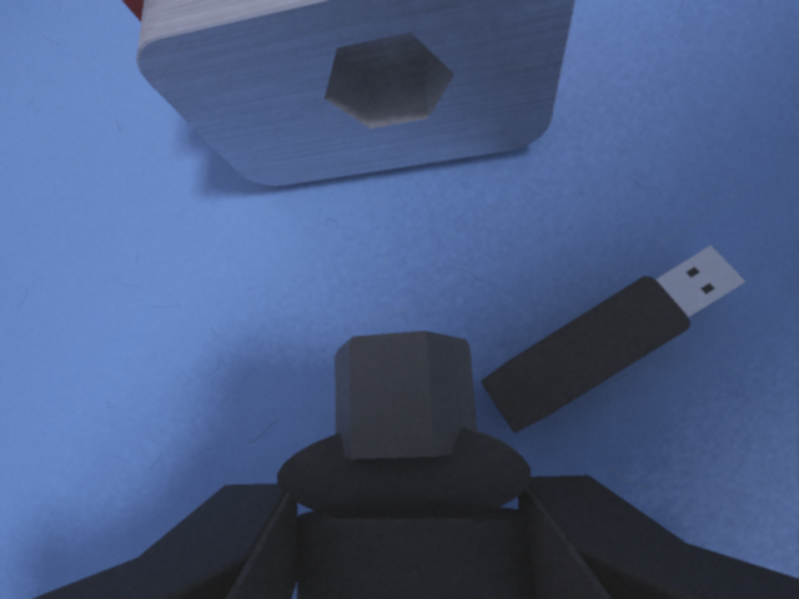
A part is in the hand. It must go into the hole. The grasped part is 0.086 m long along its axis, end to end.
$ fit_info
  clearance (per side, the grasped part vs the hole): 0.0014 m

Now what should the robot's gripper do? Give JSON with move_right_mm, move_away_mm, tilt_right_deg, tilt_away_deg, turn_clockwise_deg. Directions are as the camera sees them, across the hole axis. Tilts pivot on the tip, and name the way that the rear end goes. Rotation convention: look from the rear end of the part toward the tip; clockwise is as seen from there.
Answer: {"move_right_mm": 0.0, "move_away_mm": 0.3, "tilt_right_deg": 0, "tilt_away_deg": 0, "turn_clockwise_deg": 0}
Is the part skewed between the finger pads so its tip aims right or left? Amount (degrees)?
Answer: 1° left
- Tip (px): x=400, y=344
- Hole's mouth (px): x=387, y=86
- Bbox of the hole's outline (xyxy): [325, 34, 450, 127]
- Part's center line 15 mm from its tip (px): x=405, y=453
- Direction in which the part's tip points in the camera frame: [-0.04, -0.96, 0.27]
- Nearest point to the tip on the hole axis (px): x=399, y=344
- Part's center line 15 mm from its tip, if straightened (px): x=405, y=453
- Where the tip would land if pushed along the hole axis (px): x=387, y=85
